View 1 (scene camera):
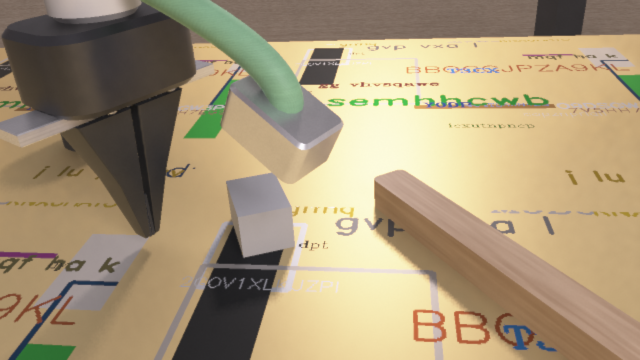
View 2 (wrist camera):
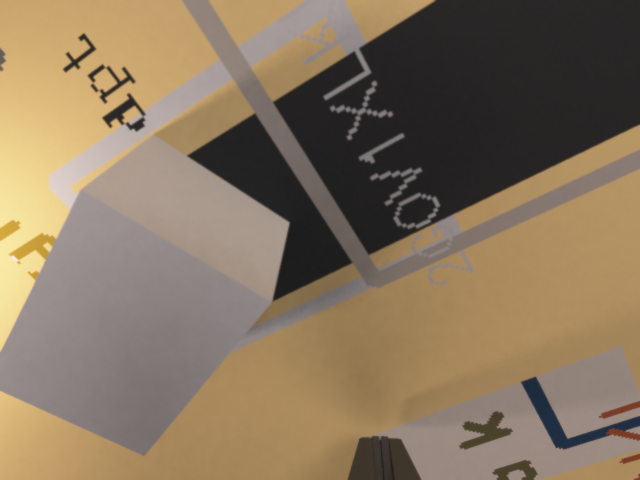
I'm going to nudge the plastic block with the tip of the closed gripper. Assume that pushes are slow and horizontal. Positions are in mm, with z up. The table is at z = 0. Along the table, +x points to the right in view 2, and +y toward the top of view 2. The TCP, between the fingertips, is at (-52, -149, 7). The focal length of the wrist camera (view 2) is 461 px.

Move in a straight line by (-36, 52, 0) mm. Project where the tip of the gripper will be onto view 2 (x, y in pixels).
(193, 248)

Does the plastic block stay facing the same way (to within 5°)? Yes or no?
No

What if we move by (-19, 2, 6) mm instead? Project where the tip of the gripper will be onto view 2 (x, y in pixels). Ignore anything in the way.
(295, 463)
